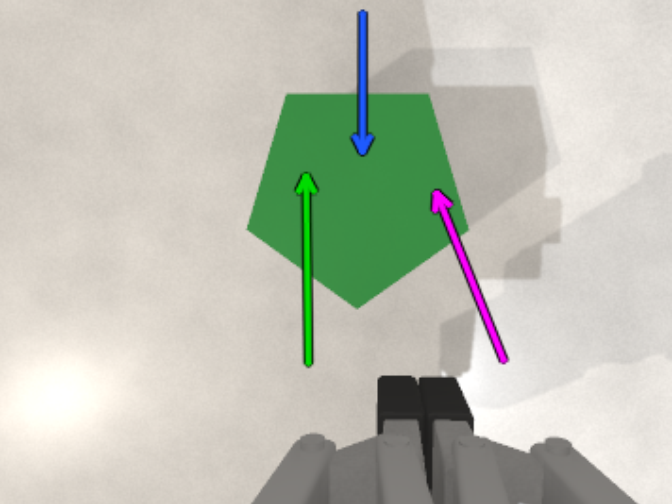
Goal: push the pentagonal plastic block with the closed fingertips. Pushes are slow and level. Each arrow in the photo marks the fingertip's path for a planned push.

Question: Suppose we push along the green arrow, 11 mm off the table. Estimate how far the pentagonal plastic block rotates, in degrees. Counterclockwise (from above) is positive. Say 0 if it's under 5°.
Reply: -31
